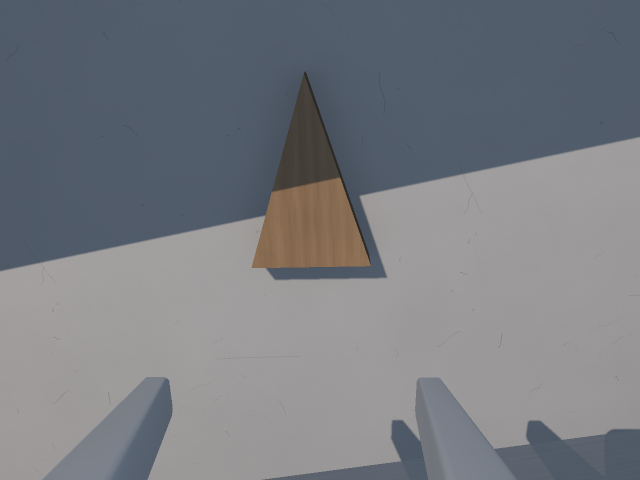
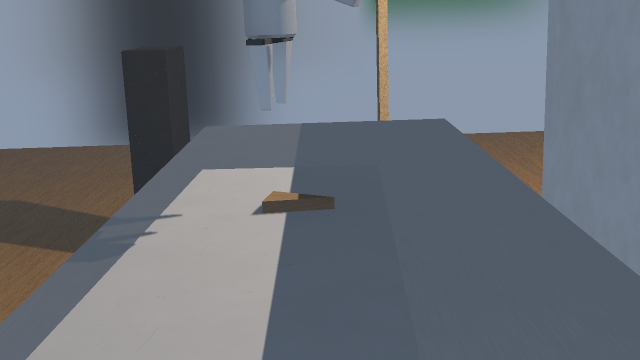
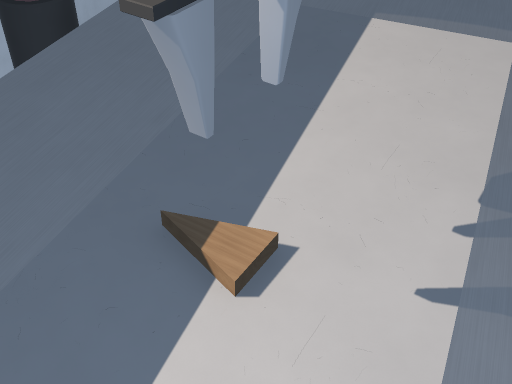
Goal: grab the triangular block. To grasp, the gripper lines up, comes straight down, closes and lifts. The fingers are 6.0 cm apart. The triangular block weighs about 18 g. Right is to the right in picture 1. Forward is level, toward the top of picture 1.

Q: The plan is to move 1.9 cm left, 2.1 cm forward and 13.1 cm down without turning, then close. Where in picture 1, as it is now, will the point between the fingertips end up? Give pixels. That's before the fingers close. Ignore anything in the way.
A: [268, 176]

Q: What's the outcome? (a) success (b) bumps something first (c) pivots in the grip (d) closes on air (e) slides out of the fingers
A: b
